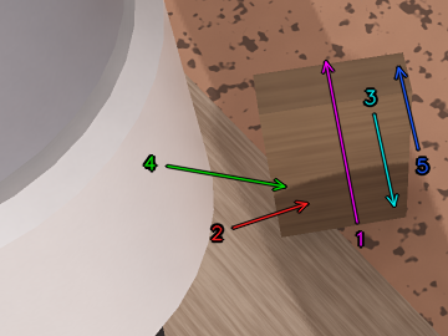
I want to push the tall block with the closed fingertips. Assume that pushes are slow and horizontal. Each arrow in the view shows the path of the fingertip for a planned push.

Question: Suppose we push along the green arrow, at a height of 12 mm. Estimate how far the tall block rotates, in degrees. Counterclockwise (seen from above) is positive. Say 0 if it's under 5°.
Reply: 0
